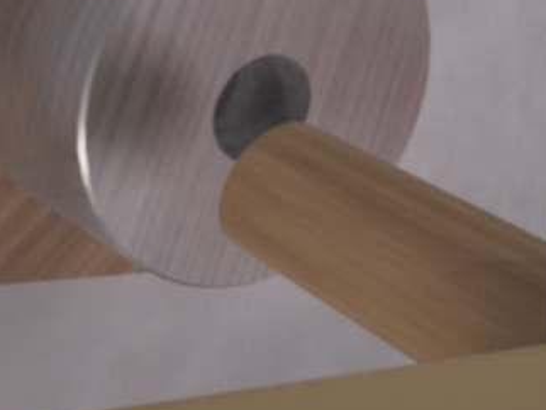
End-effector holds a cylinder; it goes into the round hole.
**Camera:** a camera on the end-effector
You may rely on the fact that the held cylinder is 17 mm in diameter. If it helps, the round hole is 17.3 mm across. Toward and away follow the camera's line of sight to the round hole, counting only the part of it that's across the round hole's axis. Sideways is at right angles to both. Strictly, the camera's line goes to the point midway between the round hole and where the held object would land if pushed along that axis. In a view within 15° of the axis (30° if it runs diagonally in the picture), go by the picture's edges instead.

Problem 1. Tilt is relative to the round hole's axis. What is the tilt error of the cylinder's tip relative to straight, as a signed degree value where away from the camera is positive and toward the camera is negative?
-5°
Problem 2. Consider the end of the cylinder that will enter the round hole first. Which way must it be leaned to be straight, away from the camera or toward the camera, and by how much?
Away from the camera, 5°
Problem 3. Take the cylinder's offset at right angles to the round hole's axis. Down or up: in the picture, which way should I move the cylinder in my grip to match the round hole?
up
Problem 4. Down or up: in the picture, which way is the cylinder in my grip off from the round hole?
down
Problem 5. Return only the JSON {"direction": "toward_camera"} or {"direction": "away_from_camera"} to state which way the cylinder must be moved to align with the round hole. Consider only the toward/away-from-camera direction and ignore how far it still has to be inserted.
{"direction": "away_from_camera"}
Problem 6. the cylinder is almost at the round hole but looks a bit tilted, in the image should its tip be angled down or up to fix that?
its tip should be angled down.
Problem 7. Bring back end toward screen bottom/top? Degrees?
Toward screen top, 3°
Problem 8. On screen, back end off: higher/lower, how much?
Lower, 3°
